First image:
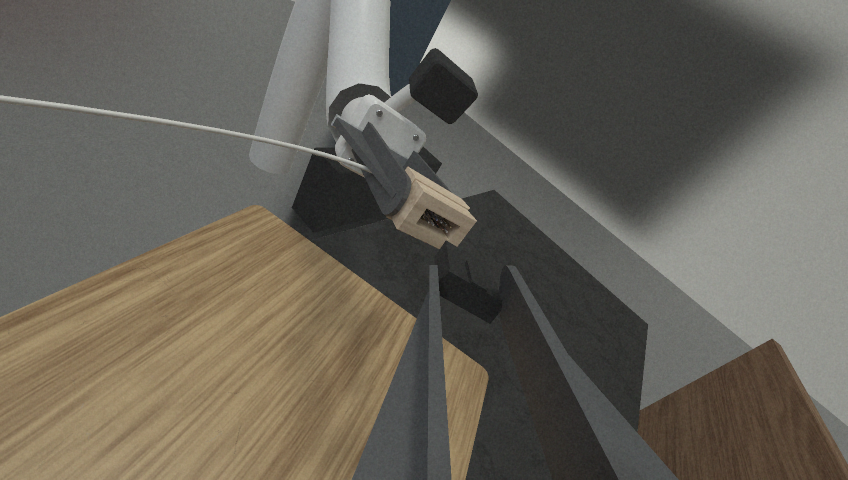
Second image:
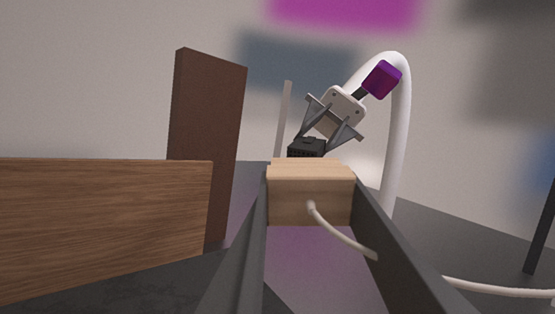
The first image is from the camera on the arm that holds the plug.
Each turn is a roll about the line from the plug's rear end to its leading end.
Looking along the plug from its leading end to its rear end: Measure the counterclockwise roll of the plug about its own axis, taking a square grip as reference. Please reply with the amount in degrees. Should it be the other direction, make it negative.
31.8
